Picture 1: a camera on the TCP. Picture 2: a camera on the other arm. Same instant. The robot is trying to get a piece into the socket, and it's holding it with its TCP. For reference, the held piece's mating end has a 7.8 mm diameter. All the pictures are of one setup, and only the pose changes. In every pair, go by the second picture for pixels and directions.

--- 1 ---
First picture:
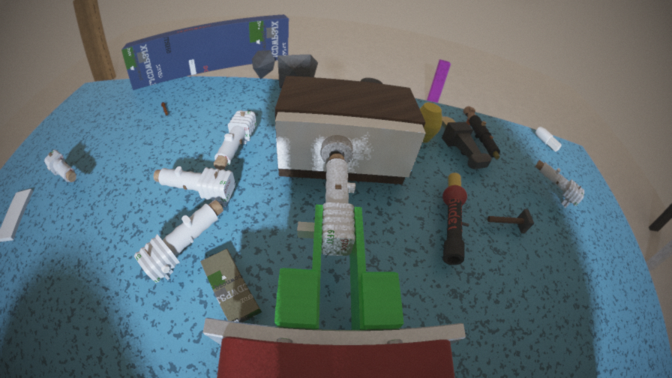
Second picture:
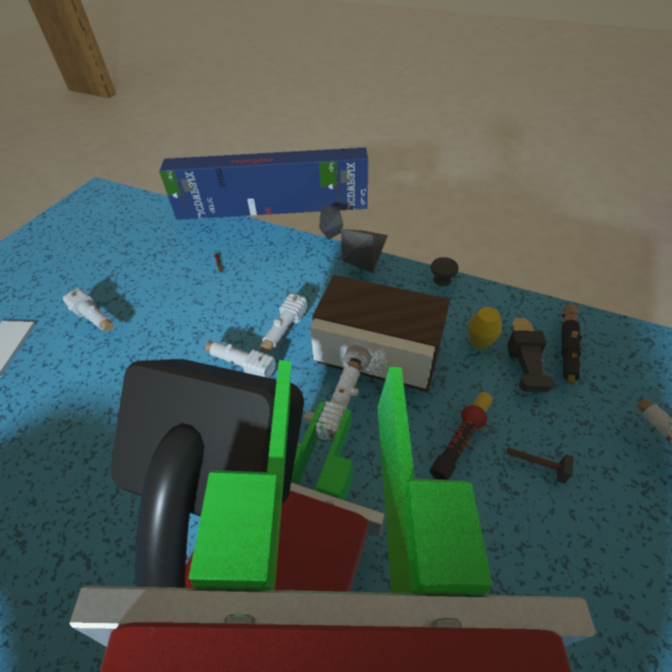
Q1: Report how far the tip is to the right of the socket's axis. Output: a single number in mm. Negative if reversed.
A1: 0
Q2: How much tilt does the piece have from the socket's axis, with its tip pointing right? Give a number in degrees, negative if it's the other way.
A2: 0
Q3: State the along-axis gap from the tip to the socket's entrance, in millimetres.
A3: 3 mm

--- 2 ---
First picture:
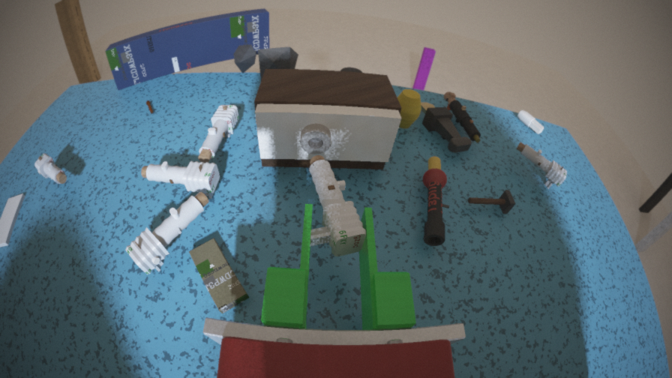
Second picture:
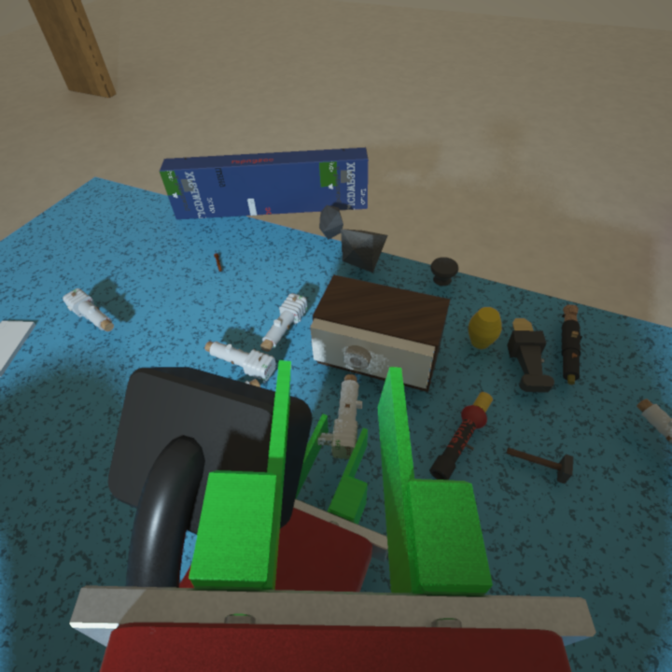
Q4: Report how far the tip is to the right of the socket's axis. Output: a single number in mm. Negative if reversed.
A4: 1
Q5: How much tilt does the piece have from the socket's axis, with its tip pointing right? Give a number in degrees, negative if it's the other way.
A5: -13
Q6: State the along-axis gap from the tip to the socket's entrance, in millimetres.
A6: 13 mm

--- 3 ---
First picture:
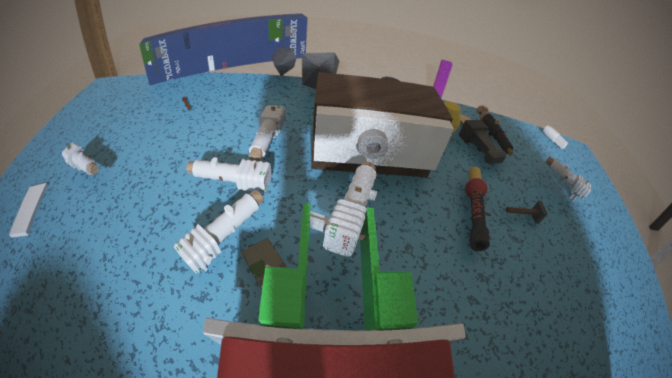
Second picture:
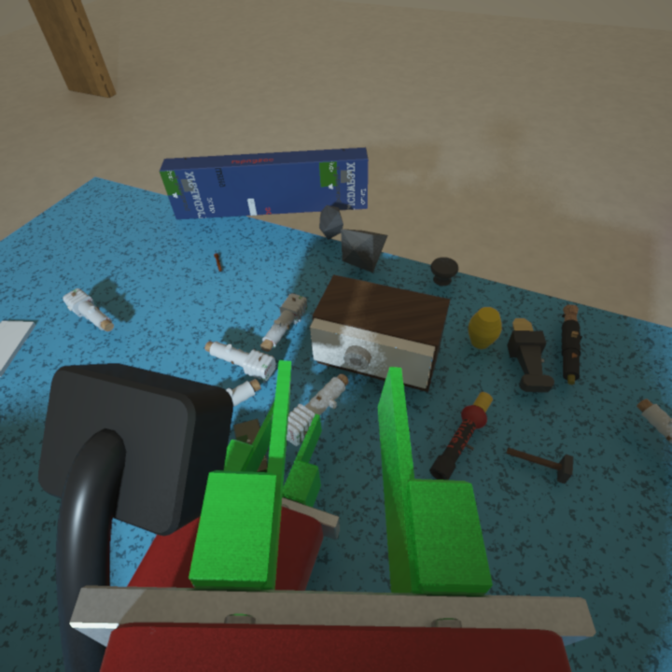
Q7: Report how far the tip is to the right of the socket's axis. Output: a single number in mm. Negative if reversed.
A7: -3
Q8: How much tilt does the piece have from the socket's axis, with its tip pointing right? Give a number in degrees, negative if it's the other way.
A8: 19
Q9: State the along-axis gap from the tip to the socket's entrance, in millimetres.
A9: 13 mm

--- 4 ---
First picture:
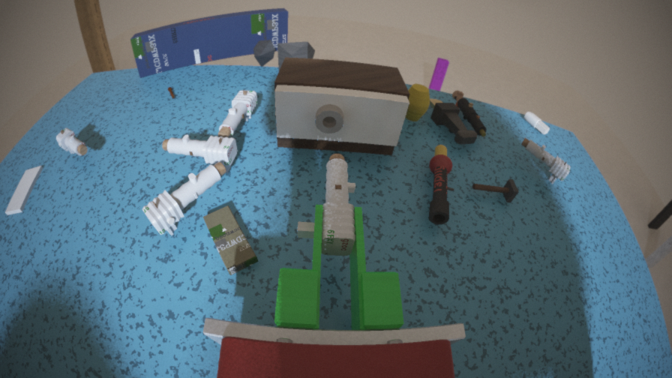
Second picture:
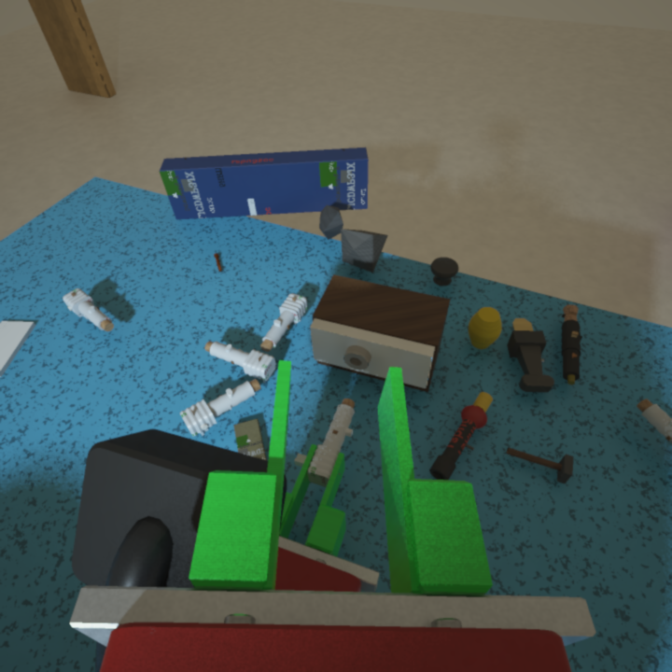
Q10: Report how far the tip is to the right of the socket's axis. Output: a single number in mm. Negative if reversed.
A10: 5
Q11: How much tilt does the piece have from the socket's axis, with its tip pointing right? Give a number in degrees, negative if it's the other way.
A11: 0
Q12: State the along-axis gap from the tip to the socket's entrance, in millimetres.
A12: 28 mm

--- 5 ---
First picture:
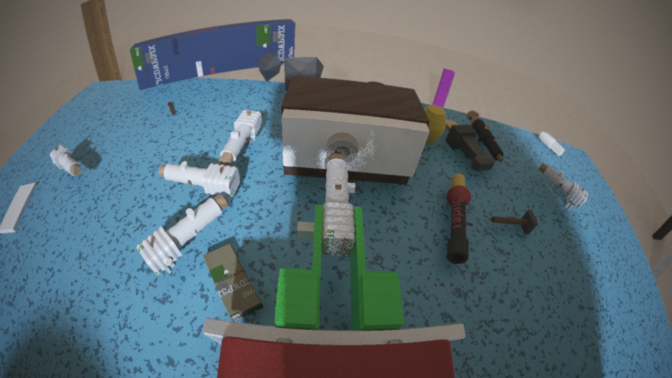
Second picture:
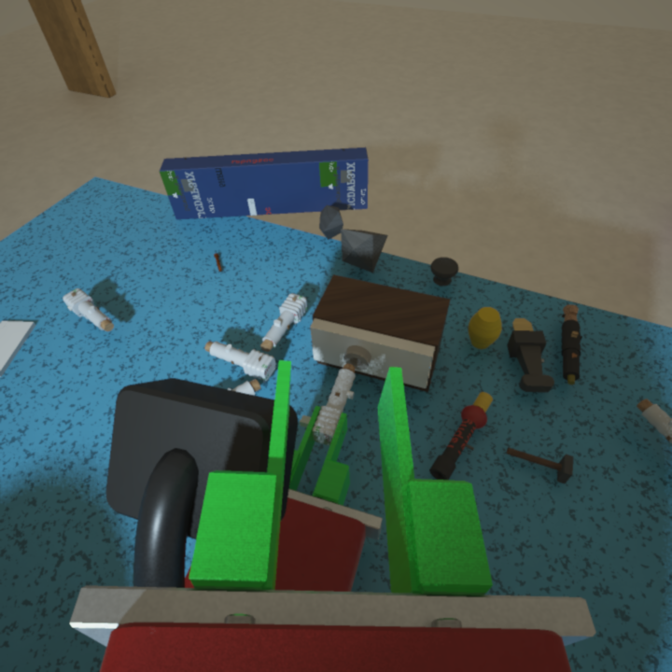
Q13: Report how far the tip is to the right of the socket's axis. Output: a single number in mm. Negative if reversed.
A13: -2
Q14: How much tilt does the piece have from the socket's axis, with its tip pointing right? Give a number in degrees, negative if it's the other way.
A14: -2
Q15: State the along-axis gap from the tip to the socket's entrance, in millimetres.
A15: 5 mm

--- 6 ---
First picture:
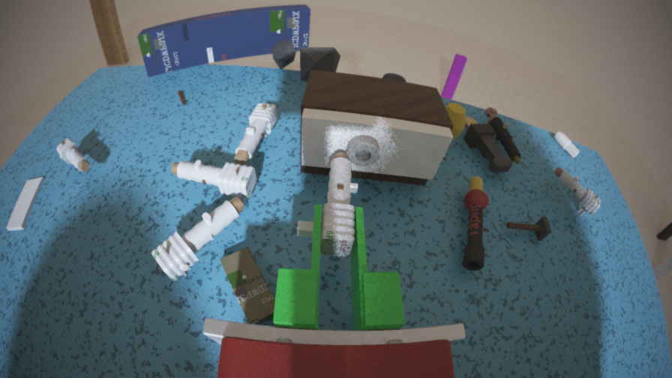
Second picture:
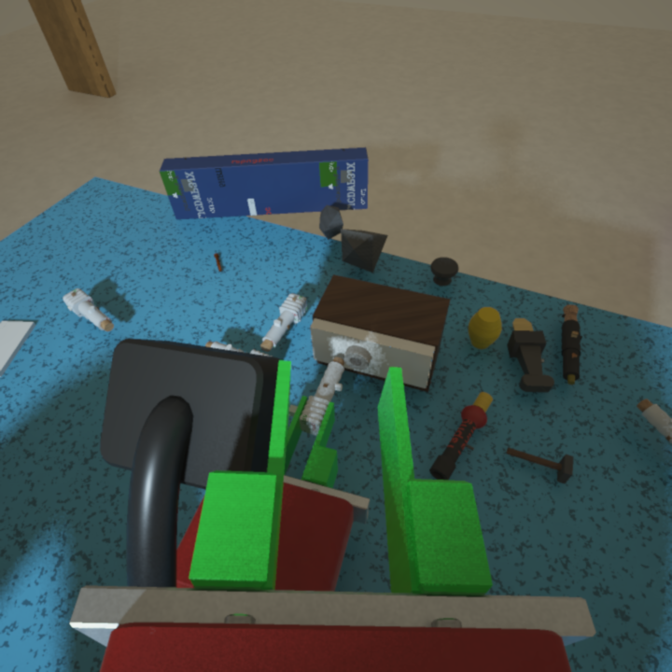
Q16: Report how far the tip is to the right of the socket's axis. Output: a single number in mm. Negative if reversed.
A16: -10
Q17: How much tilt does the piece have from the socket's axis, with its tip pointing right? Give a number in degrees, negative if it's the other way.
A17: 0
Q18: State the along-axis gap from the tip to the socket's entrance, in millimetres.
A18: 1 mm
